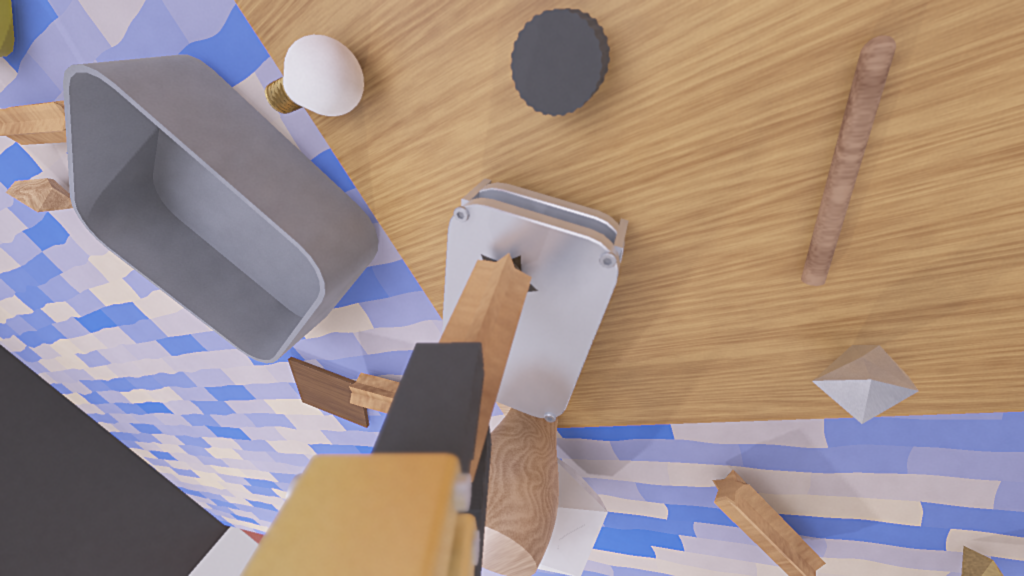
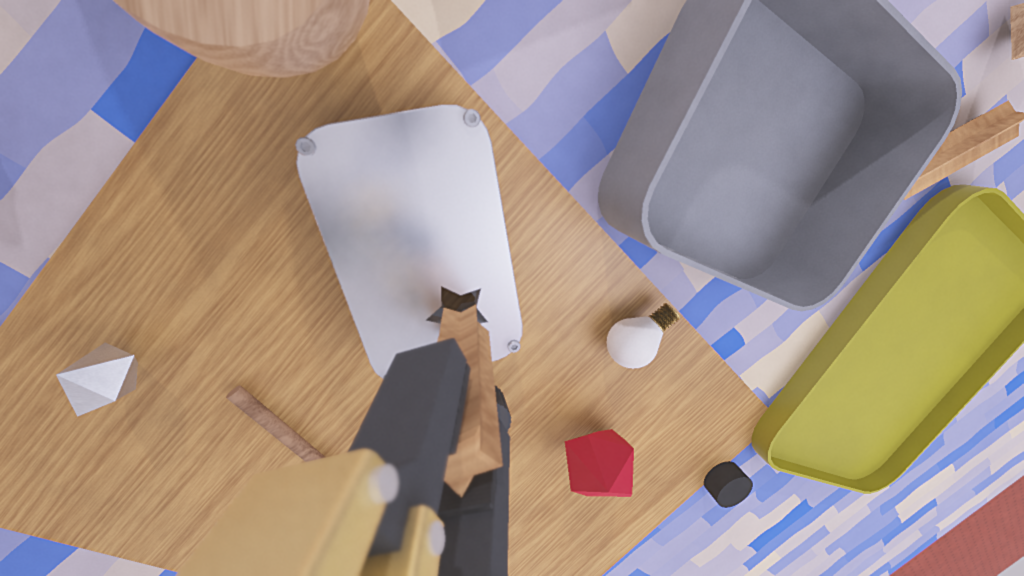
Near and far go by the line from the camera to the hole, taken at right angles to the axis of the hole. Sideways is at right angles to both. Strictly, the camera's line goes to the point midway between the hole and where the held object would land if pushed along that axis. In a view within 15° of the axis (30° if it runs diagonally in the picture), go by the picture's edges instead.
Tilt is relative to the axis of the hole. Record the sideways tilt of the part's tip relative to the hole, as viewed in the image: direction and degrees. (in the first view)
Left, 8°
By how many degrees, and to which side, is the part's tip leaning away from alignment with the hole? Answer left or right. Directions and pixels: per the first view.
8 degrees, left
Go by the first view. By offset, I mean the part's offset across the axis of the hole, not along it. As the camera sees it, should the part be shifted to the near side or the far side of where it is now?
the far side
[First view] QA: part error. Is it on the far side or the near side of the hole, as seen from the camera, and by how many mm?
Near side, 4.6 mm
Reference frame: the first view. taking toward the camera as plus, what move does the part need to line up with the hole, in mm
-4.6 mm
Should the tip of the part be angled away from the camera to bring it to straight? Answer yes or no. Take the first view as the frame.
yes
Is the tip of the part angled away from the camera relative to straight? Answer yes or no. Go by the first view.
no
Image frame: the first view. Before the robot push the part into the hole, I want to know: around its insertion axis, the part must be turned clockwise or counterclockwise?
Clockwise
